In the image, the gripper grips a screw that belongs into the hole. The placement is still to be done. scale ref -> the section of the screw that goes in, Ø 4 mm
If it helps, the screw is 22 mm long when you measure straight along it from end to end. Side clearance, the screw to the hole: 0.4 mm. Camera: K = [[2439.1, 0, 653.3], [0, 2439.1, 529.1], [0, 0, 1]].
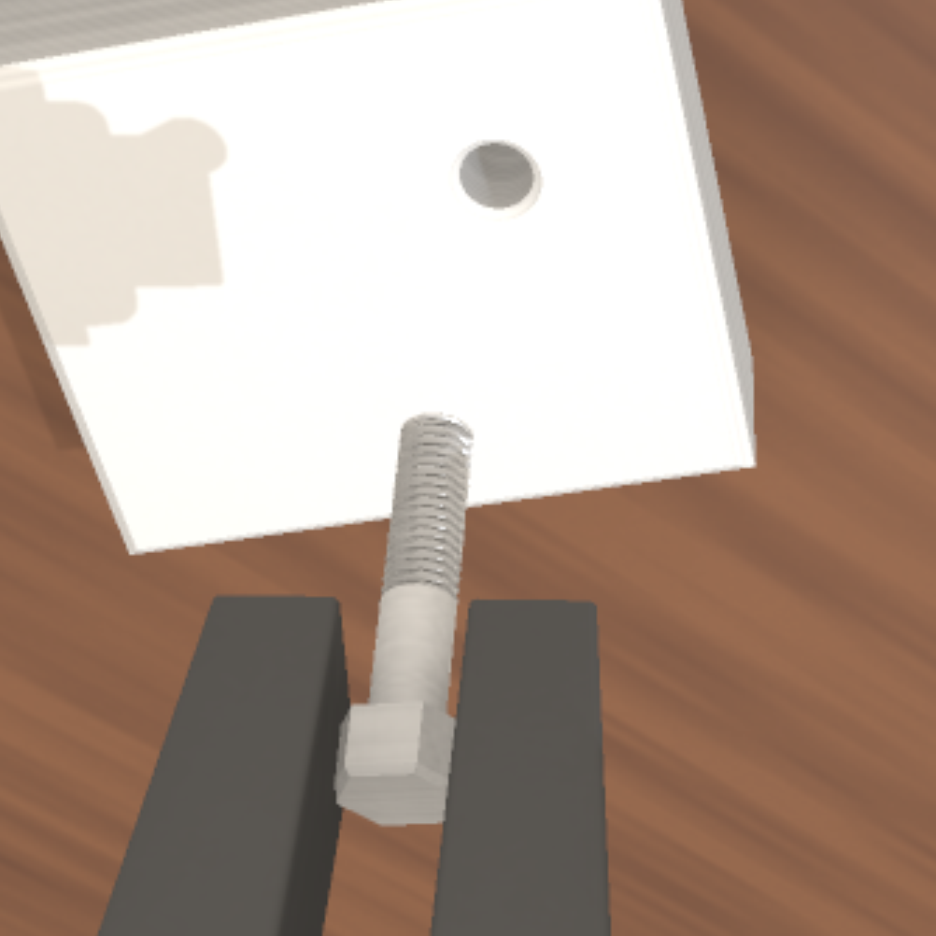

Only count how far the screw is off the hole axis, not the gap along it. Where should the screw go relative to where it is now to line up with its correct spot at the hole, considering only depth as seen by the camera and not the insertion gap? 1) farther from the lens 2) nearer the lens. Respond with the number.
1
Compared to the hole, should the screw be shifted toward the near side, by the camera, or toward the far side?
Toward the far side, 1.4 mm.
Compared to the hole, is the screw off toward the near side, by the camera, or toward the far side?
Toward the near side, 1.4 mm.
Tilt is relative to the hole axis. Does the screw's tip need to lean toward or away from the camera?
It needs to lean away from the camera.
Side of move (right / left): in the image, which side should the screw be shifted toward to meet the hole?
Right
